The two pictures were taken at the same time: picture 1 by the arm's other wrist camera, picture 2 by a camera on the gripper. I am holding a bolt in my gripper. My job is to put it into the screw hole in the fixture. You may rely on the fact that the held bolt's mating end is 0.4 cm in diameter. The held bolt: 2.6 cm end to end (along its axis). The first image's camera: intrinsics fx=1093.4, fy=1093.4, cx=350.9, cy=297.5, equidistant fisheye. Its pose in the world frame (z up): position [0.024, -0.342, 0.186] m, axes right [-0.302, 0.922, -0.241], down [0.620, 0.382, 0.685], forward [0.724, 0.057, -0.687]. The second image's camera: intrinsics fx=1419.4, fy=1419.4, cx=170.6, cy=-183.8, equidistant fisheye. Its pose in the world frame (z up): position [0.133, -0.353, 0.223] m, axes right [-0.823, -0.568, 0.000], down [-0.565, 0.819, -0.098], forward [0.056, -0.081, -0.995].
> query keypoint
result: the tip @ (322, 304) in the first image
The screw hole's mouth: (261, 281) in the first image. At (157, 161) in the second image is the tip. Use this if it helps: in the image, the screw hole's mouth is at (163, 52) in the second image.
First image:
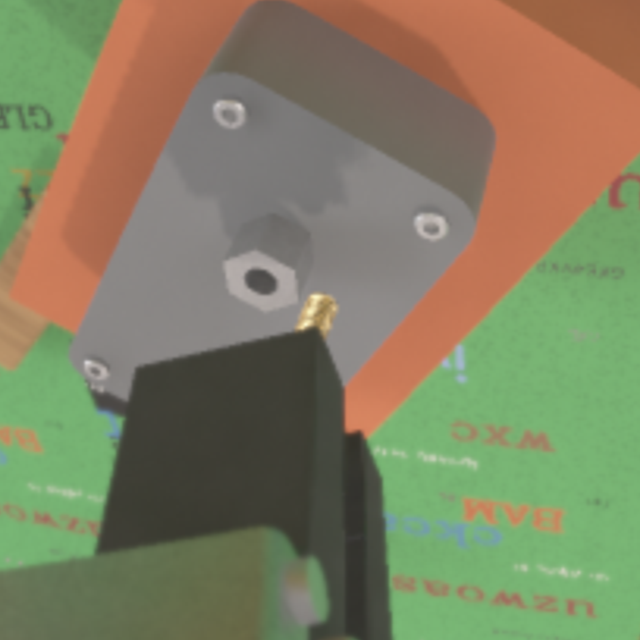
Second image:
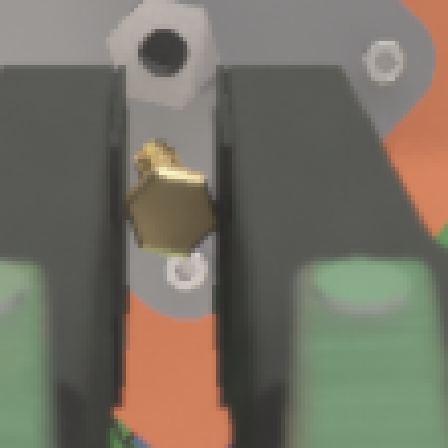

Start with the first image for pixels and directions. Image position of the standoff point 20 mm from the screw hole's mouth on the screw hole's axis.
(210, 397)
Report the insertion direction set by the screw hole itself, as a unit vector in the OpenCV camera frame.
[0.24, -0.69, 0.69]
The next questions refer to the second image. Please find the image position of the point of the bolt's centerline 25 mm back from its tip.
(172, 213)
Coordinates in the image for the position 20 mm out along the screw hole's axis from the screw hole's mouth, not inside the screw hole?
(162, 69)
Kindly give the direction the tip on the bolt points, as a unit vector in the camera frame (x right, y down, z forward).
[-0.05, 0.09, 0.99]
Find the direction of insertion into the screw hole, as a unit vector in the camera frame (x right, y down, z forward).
[0.00, 0.10, 1.00]
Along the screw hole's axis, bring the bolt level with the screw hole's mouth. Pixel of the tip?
(158, 154)
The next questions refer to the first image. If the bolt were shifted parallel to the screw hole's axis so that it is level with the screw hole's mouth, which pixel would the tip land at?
(331, 281)
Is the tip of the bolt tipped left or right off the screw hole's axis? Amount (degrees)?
Unclear from this view: probably between 19° left and 9° right. I'd look again from closer, or from another side.
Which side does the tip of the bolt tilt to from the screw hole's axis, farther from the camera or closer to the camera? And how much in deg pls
Hard to tell from this view: probably between 1° closer and 27° farther. A closer look or another angle would help.
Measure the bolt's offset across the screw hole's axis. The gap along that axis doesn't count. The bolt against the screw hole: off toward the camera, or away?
toward the camera
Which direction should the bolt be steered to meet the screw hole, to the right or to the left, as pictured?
It should be steered to the left.
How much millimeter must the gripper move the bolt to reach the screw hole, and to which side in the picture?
8.2 mm to the left
